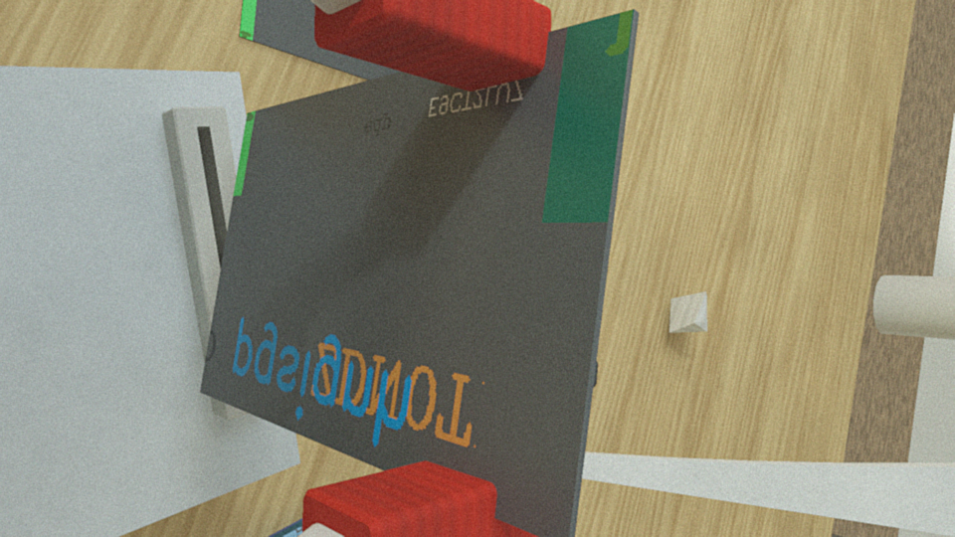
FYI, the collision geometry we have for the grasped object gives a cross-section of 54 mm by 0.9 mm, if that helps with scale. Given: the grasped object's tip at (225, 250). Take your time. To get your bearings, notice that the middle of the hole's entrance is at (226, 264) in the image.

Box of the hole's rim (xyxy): [196, 126, 253, 397]
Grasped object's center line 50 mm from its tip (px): (384, 259)
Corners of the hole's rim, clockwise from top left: (196, 126), (209, 126), (253, 393), (241, 397)
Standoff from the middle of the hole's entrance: 8.5 mm
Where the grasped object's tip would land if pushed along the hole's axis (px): (208, 250)
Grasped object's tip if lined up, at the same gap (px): (243, 265)
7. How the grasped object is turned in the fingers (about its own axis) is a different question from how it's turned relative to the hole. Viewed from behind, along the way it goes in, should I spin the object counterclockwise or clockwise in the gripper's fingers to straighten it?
counterclockwise
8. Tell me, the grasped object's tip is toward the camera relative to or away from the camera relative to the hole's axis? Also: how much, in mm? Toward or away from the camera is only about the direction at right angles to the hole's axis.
Toward, 3.5 mm
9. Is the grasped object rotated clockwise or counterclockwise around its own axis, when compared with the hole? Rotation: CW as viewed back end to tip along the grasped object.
Clockwise
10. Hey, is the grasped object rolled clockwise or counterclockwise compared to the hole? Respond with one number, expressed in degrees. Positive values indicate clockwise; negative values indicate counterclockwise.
18.7
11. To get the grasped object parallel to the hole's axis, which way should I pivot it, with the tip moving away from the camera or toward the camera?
Away
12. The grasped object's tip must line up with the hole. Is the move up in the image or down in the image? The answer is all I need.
Down
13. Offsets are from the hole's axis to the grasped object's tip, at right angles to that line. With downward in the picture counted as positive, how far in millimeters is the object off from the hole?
-2.7 mm
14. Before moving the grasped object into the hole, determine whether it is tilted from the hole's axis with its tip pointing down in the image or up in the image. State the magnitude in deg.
Up, 1.2°
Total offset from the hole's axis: 4.4 mm
